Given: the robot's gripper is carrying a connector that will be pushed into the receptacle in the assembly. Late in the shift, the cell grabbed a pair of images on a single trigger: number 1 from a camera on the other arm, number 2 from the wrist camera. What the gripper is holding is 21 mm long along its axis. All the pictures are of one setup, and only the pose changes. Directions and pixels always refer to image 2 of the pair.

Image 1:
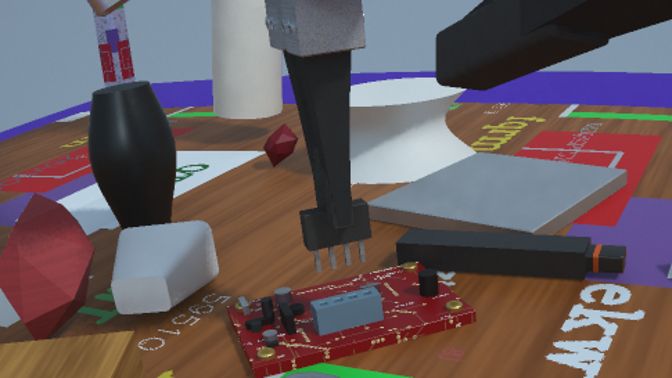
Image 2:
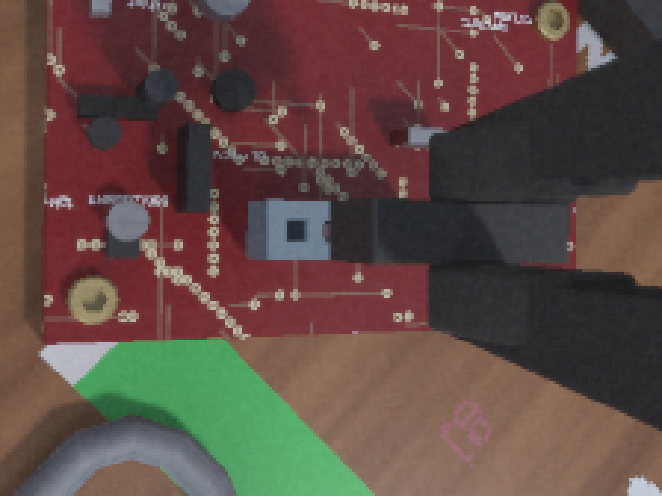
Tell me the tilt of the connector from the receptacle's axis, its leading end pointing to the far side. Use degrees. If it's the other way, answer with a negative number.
0.0

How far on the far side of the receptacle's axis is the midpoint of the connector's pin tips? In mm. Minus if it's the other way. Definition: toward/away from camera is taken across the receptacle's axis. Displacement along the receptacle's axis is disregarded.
0

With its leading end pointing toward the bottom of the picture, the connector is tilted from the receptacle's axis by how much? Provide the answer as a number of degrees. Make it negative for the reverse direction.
0.0

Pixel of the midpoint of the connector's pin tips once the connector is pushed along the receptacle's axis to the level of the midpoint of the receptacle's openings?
(353, 230)

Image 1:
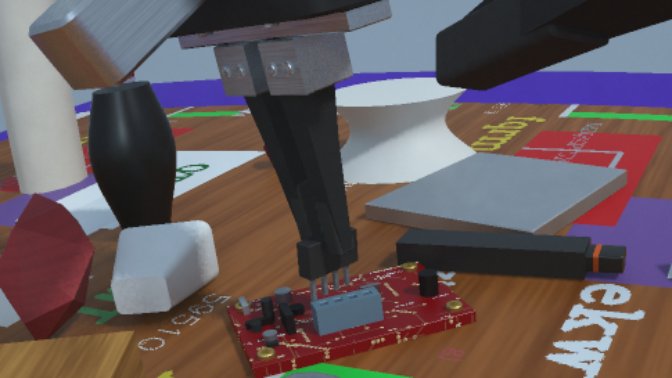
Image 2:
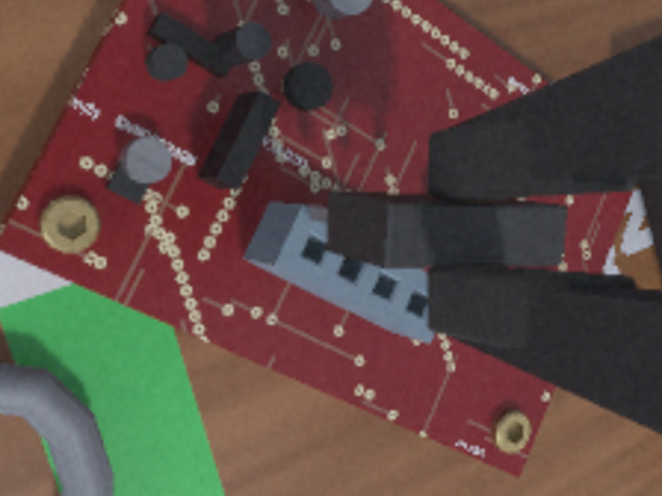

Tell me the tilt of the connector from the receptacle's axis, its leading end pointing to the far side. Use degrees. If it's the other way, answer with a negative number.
-2.1

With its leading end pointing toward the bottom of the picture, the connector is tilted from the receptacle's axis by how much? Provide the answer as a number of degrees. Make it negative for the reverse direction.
-3.4

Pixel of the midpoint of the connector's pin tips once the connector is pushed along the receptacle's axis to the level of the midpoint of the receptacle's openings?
(372, 213)

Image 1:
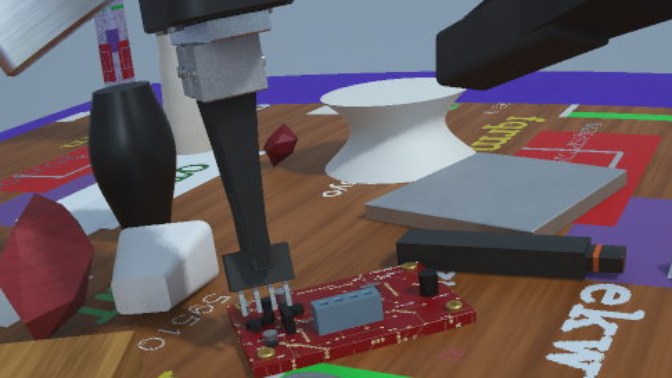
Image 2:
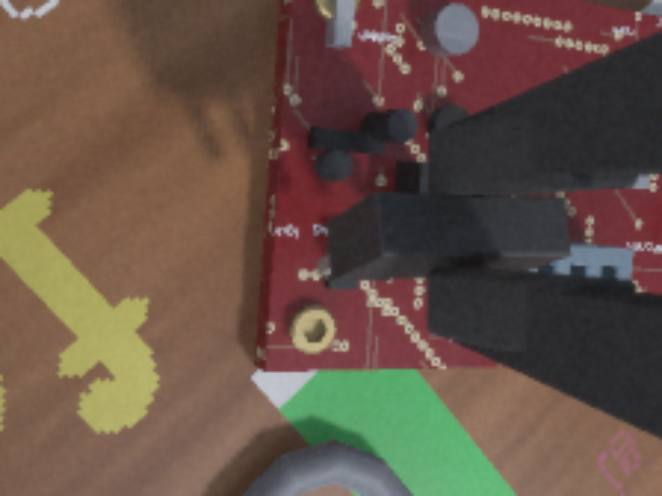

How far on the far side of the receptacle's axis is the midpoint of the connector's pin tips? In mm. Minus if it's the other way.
-26

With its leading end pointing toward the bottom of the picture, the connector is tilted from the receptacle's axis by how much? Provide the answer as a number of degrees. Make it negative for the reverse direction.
17.5

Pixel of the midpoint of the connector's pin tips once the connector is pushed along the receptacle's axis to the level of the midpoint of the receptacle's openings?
(377, 265)

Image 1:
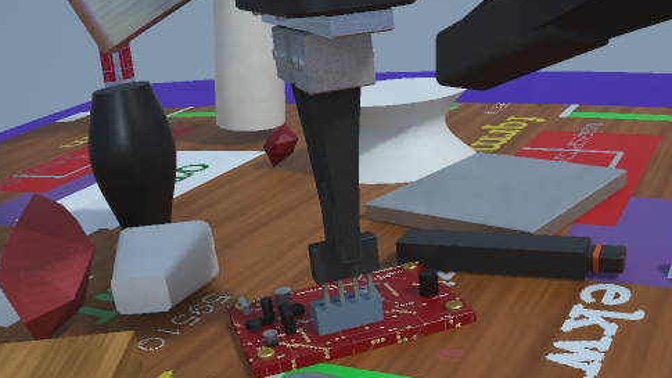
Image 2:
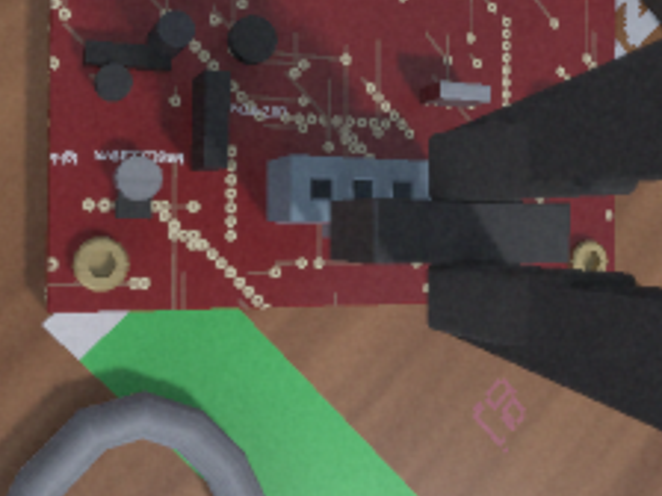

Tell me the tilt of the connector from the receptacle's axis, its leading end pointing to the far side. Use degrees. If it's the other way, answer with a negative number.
0.1

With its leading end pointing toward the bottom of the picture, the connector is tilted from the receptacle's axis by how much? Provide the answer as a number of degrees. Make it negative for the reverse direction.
-0.4

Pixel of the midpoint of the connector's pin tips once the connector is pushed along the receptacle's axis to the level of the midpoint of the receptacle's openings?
(384, 231)

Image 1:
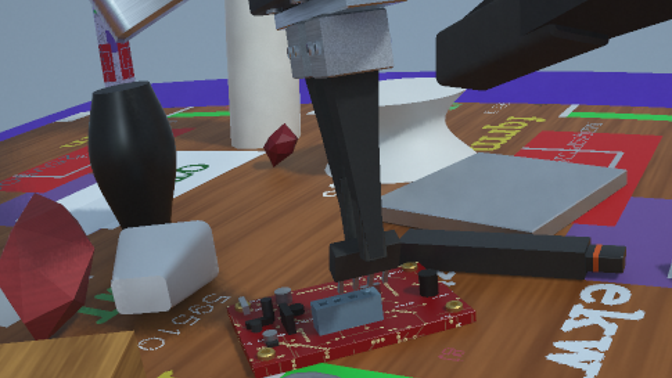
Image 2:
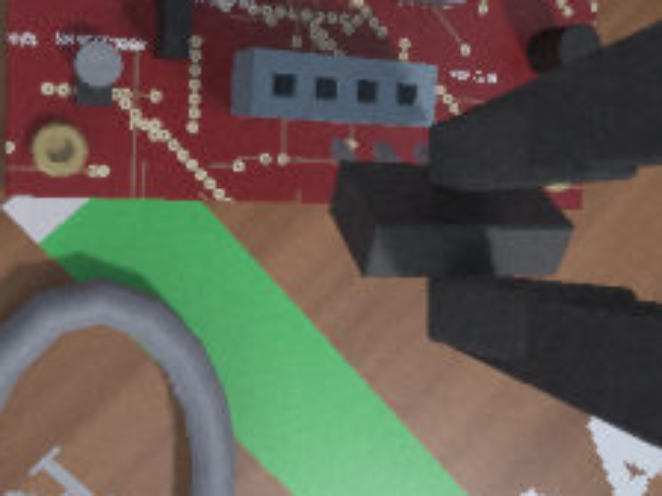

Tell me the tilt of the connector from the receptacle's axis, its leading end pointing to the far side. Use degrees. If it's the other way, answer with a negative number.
1.2

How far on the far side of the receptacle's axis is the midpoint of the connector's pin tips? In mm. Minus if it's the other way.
4

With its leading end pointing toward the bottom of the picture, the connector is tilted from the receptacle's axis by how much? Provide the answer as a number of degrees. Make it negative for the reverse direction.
-26.6

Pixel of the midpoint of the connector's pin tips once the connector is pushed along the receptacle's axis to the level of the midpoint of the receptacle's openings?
(381, 146)

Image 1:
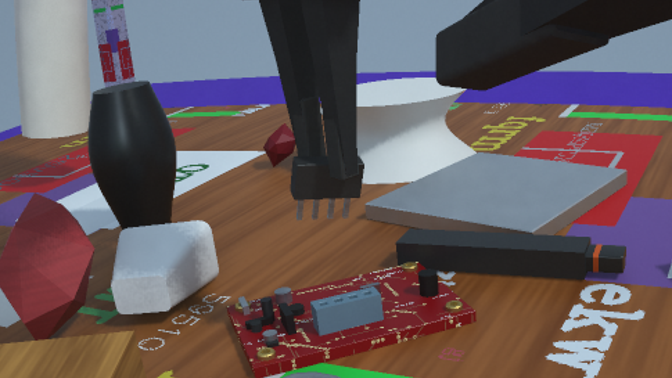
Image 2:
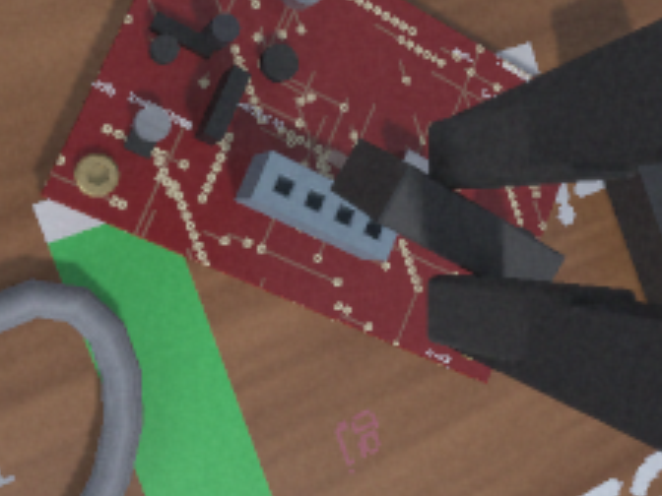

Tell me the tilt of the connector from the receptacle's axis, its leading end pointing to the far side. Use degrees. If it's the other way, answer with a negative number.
-1.1

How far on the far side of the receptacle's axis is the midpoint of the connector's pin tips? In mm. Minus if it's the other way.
-4

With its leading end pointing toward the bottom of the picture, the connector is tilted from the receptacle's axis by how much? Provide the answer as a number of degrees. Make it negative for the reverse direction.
-16.9

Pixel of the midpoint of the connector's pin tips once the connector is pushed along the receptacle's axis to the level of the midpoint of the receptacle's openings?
(306, 195)
